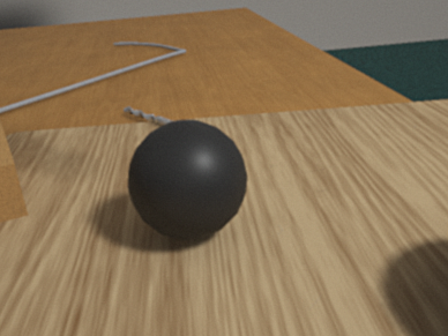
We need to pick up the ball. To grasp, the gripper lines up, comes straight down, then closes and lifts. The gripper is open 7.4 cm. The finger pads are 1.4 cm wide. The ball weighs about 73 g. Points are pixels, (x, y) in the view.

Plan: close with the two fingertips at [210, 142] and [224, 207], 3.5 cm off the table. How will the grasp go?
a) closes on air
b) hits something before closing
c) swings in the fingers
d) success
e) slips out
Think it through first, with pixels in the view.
Way in: clear.
The fingers overlap it by 2.5 cm from their tips.
Width at the pads: 5.7 cm
Once gripped, the pads press on it about 20° from head-on.
Weight: about 73 g
Center of mass: [187, 180], 1.5 cm horizontally from the middle of where it's gripped
The pads can hold that.
Answer: d
